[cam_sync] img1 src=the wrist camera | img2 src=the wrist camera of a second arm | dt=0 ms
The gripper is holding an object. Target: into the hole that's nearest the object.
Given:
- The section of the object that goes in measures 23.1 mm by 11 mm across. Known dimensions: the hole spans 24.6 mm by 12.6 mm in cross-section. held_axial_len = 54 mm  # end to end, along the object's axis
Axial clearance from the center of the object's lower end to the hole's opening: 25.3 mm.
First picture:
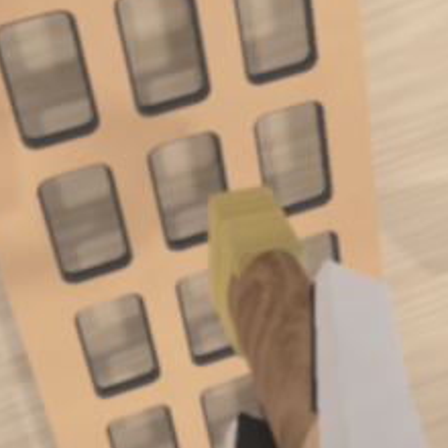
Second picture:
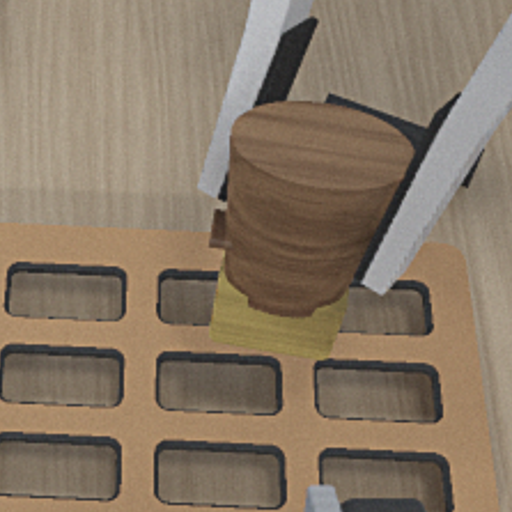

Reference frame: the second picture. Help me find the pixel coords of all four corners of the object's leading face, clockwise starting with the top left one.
(217, 296), (330, 315), (325, 361), (210, 341)
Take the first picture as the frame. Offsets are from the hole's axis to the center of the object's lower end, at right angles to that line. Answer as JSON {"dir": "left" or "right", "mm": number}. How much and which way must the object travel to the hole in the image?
{"dir": "left", "mm": 4}
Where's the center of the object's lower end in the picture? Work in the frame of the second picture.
(270, 328)
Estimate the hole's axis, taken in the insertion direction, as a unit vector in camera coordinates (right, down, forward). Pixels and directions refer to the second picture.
[-0.01, 0.51, 0.86]
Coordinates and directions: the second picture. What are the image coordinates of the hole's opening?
(218, 382)
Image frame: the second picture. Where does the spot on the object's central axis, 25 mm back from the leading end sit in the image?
(292, 252)
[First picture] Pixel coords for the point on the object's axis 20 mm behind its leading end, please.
(274, 312)
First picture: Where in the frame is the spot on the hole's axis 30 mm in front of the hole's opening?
(239, 289)
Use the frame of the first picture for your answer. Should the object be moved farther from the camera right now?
Yes
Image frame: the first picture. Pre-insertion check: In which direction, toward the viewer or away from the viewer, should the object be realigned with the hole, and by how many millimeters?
Away from the viewer, 6 mm
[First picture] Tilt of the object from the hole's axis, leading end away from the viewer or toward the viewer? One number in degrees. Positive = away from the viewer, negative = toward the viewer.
0
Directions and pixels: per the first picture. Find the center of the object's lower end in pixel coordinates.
(237, 240)
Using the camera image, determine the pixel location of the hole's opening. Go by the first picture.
(192, 193)
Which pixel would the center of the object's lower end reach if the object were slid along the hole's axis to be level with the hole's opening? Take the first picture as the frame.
(197, 161)
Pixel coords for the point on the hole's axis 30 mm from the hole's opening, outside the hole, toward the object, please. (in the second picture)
(237, 304)
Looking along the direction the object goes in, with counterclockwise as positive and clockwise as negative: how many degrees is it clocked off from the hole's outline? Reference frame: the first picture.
-8°
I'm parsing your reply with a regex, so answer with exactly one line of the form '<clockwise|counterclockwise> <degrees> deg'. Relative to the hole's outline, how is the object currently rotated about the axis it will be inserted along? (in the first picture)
clockwise 8 deg
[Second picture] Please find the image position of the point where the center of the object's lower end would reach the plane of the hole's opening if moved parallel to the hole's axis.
(252, 392)
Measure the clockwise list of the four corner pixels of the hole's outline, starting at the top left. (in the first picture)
(150, 152), (214, 133), (231, 231), (171, 250)
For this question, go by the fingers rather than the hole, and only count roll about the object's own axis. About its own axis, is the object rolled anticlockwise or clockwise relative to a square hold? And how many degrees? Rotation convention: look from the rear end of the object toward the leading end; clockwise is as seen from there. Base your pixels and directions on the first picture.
26 degrees anticlockwise
